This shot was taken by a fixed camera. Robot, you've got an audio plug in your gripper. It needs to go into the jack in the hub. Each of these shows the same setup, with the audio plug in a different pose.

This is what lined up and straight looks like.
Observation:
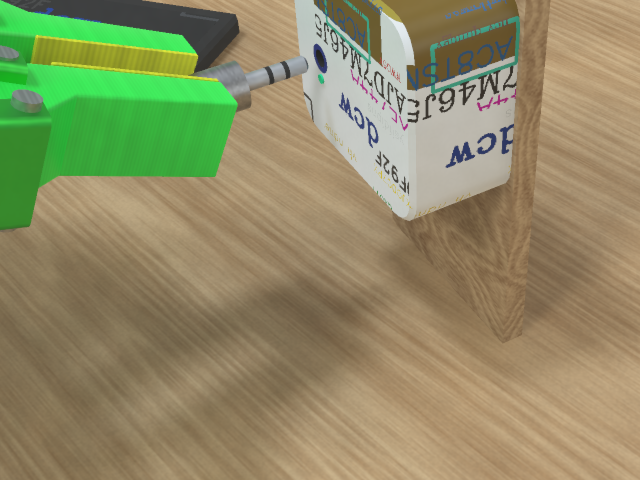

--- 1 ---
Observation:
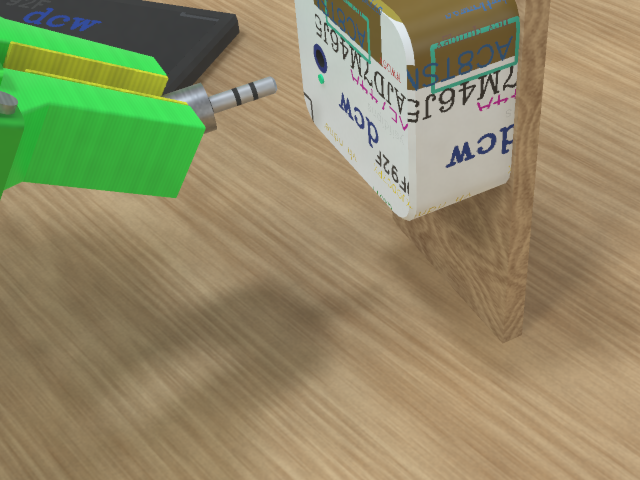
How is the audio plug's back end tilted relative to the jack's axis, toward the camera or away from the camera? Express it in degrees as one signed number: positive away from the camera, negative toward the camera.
7

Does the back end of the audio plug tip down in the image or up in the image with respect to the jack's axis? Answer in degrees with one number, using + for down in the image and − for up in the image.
0

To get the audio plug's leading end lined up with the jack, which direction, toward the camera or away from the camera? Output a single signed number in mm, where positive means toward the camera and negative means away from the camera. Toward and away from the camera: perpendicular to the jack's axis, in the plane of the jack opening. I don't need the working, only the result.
1

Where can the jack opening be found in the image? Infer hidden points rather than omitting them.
(320, 58)

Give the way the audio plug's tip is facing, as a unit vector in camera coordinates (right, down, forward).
[0.92, -0.34, 0.17]
